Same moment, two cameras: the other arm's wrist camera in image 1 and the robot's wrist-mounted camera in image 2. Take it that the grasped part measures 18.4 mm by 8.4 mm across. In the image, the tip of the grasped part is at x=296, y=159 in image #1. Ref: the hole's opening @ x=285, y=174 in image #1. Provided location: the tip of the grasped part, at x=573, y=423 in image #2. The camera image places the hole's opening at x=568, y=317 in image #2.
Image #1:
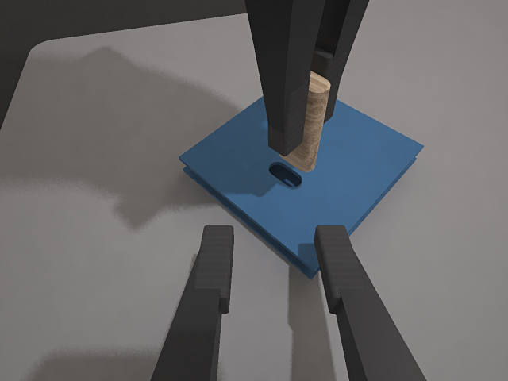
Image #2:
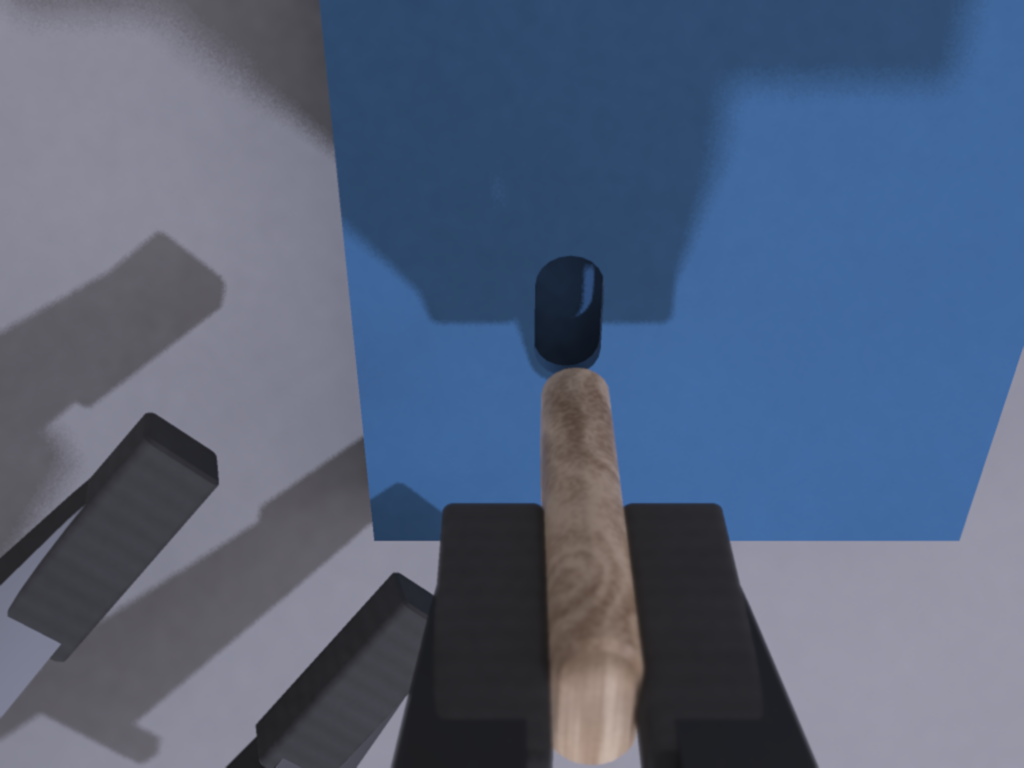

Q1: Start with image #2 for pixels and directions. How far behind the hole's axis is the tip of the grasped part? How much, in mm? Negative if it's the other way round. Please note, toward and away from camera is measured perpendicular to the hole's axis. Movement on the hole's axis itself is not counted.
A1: 5.9

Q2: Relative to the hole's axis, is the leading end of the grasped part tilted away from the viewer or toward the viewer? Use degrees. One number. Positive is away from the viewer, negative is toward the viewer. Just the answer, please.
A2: 0.0
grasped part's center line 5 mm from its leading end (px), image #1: x=297, y=152
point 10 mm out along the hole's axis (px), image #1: x=285, y=161
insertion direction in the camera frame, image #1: [0.04, 0.56, 0.83]
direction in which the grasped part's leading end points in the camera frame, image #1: [0.04, 0.56, 0.83]
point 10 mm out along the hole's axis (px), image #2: x=571, y=359
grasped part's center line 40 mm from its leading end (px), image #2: x=592, y=676
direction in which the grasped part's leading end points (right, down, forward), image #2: [0.00, -0.58, 0.81]
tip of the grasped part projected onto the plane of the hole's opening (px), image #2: x=568, y=354
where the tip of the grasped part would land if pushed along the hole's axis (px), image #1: x=294, y=180
